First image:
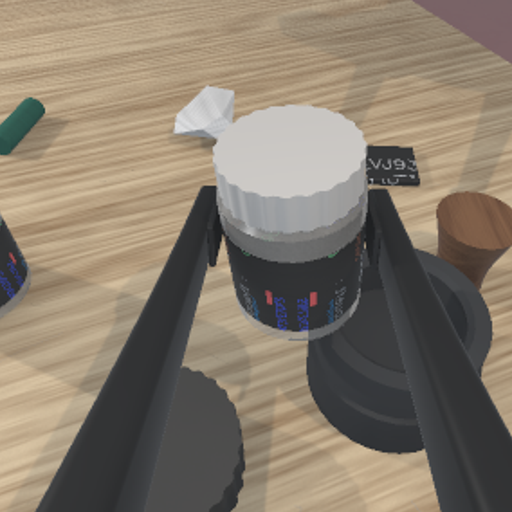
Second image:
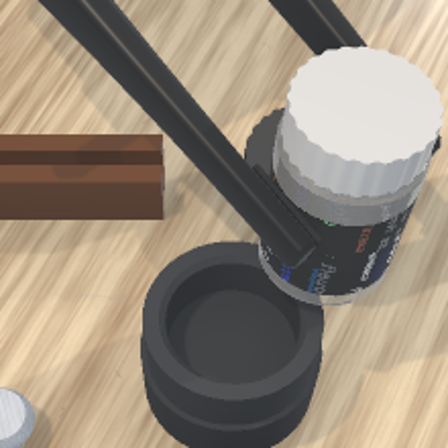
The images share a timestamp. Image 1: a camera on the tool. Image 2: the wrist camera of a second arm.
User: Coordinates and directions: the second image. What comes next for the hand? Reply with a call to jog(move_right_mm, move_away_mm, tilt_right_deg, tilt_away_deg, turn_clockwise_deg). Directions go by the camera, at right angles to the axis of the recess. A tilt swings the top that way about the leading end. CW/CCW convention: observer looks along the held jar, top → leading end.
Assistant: jog(-25.4, -25.8, -2, -3, 0)
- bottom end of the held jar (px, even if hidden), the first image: [297, 289]
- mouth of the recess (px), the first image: [402, 308]
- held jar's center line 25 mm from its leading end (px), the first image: [294, 240]
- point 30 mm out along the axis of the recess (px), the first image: [418, 250]
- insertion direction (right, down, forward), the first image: [0.02, 0.74, 0.67]
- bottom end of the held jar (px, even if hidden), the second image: [322, 254]
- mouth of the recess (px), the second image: [233, 317]
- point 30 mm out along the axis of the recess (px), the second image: [236, 262]
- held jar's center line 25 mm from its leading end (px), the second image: [337, 201]
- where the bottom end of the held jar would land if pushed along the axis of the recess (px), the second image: [320, 261]
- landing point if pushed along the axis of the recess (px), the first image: [297, 296]
